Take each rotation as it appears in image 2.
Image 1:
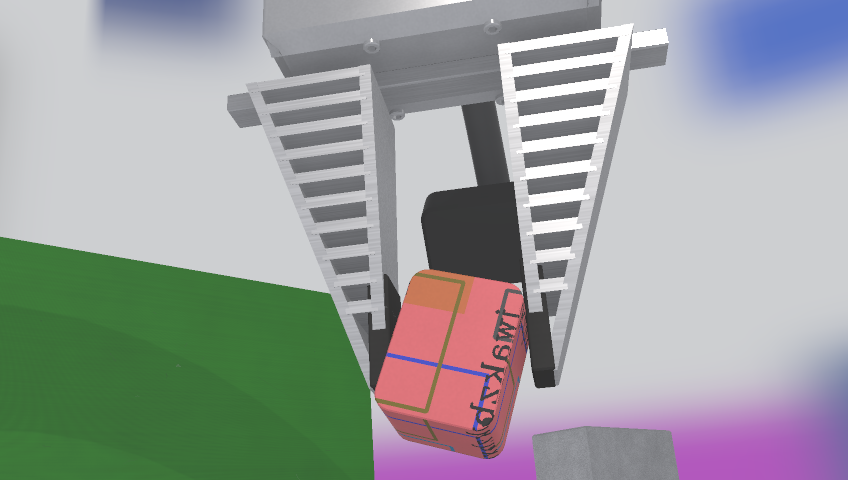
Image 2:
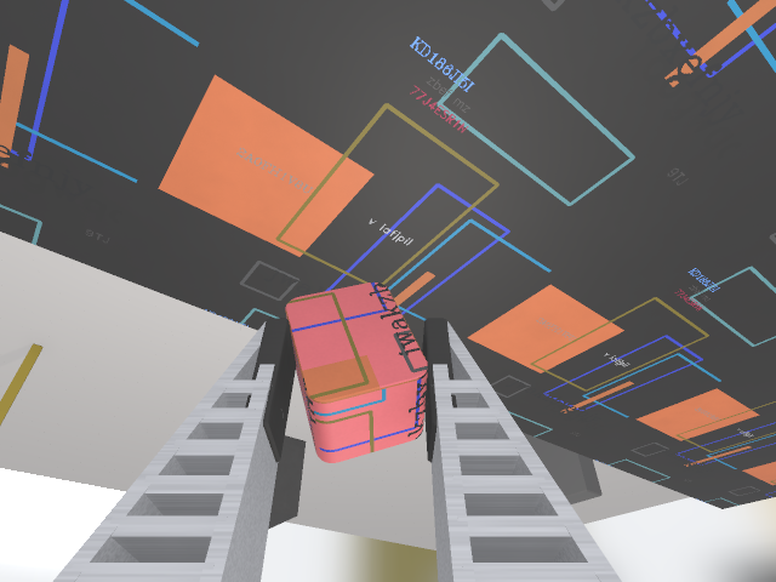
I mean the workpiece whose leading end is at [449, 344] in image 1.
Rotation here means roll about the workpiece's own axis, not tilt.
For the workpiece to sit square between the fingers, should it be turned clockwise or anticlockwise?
Clockwise
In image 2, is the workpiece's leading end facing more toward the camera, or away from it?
Away
